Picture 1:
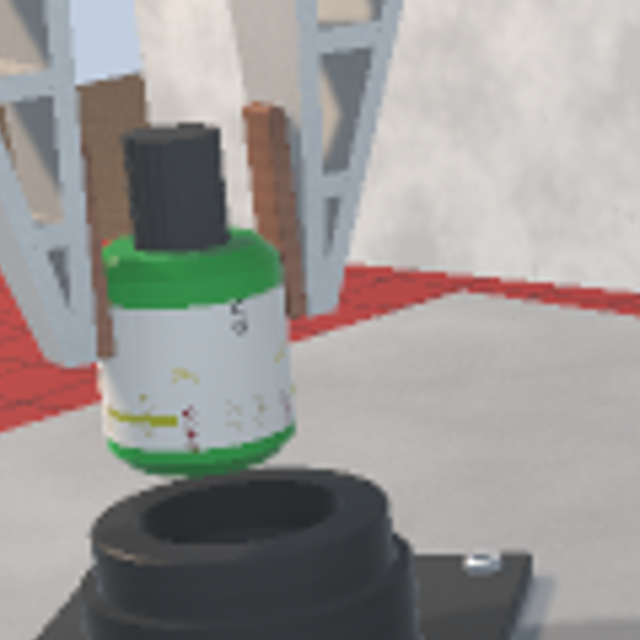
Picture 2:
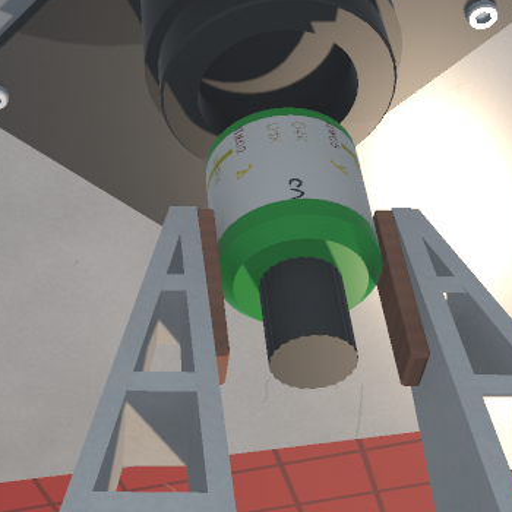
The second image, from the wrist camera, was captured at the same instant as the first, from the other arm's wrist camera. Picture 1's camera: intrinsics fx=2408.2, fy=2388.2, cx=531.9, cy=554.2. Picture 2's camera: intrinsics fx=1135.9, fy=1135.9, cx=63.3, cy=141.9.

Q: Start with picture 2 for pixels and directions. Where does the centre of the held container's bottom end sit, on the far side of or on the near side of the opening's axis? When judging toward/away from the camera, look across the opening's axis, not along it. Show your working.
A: Picture 2: leading end at [278, 154], opening at [277, 93]
Picture 1: leading end at [204, 453], opening at [239, 511]
Let g be the gap along the axis, d the offset away from picture 2's camera, and s the offset to the right in picture 2
s ≈ -1.4 mm
In picture 2 it looks 8.5 mm out along the axis: 0.66 g + 0.75 d = 8.5
In picture 1 it looks 6.9 mm out along the axis: 0.95 g + 0.24 d - 0.19 s = 6.9
Solving: g = 5.3 mm, d = 6.7 mm
Final answer: Far side
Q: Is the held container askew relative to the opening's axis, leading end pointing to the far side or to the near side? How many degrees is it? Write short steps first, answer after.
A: If it were straight, the held container would be seen about 44° from end-on
It's seen about 43° from end-on
Its tail end leans 44 - 43 = 1° to the near side, so its leading end points to the far side
Final answer: 1 degree to the far side
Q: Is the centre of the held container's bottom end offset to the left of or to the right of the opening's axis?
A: Left
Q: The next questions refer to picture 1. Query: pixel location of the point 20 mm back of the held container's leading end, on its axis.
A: [185, 278]
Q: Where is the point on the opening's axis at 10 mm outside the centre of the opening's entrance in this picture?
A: [229, 424]
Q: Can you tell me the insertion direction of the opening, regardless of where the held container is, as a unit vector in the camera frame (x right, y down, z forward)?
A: [0.07, 0.94, 0.33]
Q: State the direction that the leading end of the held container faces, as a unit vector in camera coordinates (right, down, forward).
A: [0.05, 0.94, 0.34]
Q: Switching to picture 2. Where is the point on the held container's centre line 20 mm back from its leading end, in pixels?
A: [296, 260]
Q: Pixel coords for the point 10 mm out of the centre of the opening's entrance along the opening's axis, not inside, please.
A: [287, 141]
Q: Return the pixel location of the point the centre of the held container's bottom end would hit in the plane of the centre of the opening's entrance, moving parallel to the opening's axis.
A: [274, 129]
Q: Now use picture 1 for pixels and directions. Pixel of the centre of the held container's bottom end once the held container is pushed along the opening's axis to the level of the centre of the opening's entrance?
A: [209, 498]
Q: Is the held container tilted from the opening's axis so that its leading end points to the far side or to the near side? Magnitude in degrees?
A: 1 degree to the far side
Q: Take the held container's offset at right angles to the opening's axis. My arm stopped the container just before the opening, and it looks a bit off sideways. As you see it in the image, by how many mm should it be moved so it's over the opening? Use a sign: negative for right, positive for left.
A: -3.1 mm
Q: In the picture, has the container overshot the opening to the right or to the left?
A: It has overshot to the left.
